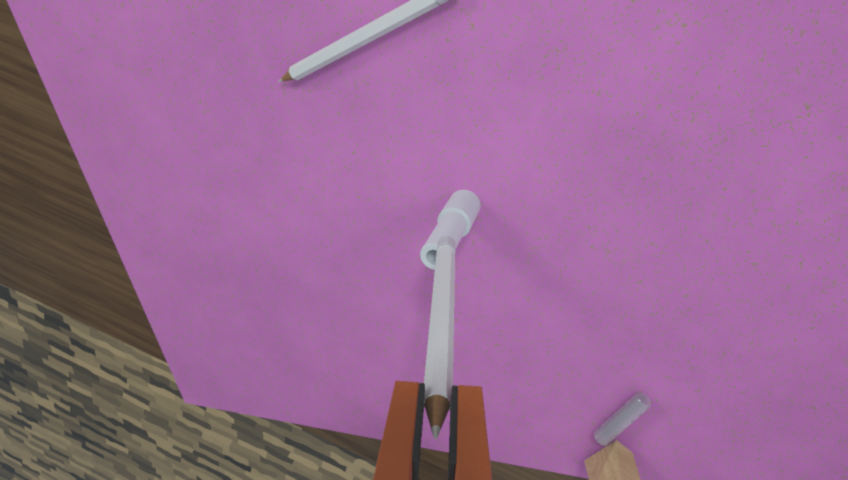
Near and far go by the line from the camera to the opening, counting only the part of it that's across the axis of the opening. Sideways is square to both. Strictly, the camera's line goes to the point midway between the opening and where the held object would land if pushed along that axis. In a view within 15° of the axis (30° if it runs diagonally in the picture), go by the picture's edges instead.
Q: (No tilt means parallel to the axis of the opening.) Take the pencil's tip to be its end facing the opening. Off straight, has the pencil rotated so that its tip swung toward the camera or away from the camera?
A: Away from the camera
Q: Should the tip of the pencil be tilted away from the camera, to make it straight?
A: No
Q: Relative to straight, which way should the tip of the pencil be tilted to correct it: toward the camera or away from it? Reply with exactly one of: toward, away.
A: toward
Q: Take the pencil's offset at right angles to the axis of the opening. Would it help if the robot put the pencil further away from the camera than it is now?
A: Yes
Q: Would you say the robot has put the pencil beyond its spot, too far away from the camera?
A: No
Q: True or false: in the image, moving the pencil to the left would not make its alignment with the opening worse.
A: True
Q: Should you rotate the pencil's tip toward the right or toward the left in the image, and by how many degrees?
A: Toward the right, 10°
